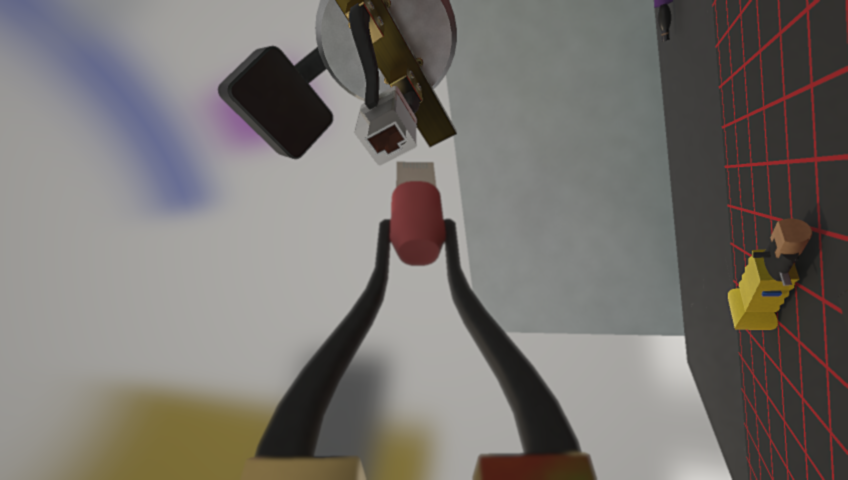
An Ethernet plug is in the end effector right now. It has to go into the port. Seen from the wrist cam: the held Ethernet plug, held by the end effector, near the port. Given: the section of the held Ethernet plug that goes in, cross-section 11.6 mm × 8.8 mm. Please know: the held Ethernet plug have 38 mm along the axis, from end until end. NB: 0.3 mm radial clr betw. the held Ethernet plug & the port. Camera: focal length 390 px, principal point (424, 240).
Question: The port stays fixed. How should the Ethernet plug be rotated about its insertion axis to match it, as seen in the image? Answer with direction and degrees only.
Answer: counterclockwise 31 degrees
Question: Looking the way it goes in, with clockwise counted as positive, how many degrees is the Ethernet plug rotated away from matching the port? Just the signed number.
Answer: +31
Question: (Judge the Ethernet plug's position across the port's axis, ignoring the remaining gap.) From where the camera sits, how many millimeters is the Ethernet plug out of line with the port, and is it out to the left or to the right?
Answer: 10.6 mm, to the right
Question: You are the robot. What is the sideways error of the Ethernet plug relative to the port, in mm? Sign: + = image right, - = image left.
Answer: +10.6 mm
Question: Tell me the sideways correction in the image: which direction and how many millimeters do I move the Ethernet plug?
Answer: Left, 10.6 mm
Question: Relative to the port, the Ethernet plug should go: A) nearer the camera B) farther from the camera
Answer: B
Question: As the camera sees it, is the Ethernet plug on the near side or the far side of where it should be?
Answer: the near side
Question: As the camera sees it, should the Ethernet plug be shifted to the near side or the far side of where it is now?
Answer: the far side
